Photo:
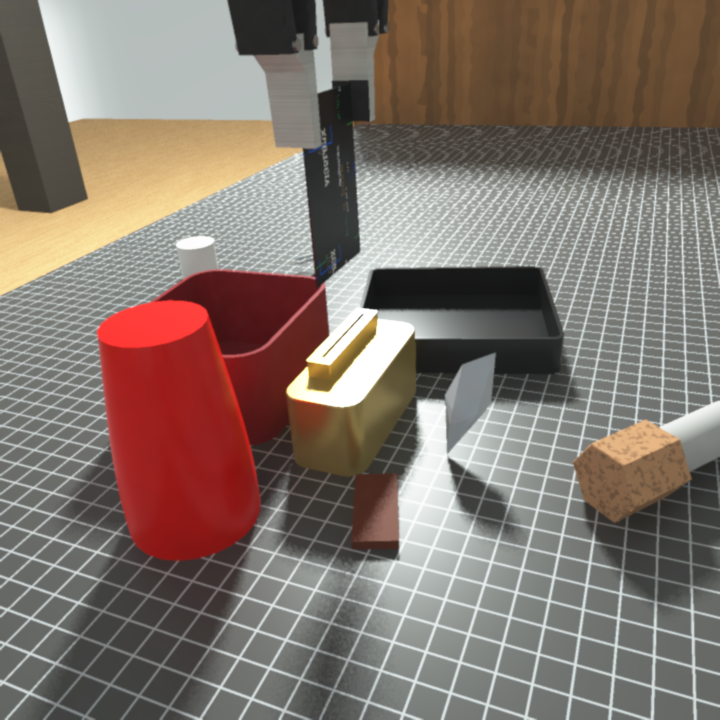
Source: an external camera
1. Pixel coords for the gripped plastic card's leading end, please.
(339, 269)

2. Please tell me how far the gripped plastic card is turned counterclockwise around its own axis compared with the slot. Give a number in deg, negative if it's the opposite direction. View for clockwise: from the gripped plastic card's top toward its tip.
0

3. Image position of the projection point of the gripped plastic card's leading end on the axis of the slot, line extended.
(339, 269)

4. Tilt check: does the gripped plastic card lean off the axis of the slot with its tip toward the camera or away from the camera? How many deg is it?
0 degrees

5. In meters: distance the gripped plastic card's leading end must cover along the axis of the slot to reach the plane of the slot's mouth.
0.037 m

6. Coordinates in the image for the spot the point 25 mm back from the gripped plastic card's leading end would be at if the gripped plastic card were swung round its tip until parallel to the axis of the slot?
(336, 221)

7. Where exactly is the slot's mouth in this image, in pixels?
(344, 334)

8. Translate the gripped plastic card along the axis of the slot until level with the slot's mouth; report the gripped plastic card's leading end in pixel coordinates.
(344, 334)

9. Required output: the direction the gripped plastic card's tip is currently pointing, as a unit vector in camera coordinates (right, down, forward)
[0.06, 0.88, 0.47]
